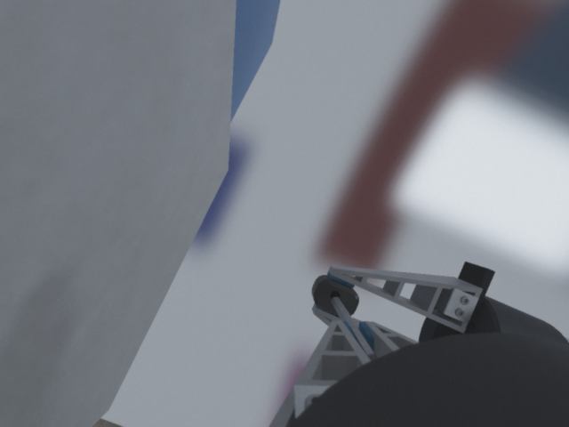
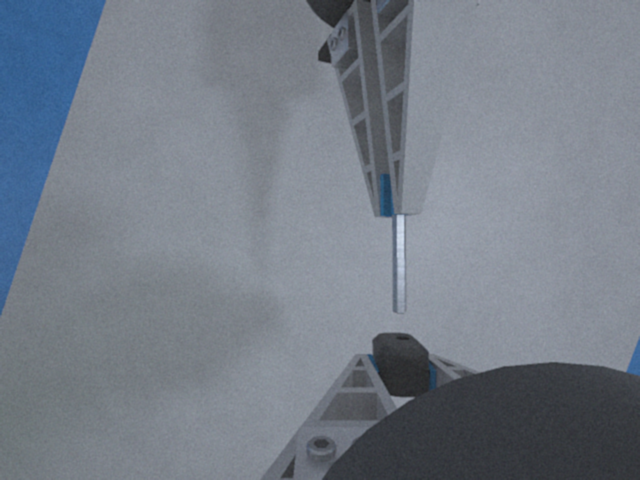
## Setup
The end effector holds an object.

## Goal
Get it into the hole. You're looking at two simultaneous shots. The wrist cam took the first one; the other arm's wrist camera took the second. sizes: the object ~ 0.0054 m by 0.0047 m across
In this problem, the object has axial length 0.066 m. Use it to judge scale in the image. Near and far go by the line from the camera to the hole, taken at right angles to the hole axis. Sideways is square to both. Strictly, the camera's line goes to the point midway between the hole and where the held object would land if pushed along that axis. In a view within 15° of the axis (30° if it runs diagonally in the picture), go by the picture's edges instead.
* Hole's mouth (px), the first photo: [335, 295]
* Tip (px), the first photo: [335, 300]
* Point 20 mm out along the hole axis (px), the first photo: [340, 305]
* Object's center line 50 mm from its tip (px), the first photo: [359, 340]
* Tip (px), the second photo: [399, 312]
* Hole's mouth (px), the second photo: [402, 338]
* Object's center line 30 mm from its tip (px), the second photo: [399, 235]
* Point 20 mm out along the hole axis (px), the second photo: [401, 286]
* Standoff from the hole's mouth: 10 mm
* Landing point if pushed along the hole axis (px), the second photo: [399, 337]
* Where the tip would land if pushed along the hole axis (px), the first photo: [333, 296]
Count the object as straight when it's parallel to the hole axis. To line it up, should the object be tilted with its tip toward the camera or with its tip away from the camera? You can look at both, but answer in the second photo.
Tilt it 3° with its tip toward the camera.
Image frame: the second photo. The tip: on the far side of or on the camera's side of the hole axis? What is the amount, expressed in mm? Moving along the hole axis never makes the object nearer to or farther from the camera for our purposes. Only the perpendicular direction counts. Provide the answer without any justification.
Far side, 1 mm
